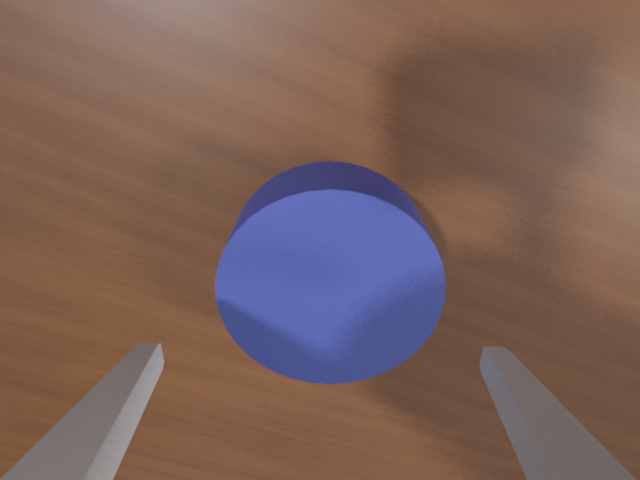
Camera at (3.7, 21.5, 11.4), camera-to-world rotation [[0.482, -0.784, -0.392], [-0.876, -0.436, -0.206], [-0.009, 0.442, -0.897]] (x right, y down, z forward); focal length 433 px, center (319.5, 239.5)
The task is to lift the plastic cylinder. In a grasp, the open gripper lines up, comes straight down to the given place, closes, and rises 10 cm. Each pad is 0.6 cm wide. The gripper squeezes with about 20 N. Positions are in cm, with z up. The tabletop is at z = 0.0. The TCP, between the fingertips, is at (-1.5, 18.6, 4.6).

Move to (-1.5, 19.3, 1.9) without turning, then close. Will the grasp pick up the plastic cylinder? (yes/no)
no

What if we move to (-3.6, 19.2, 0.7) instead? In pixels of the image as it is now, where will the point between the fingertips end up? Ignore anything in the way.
(271, 308)
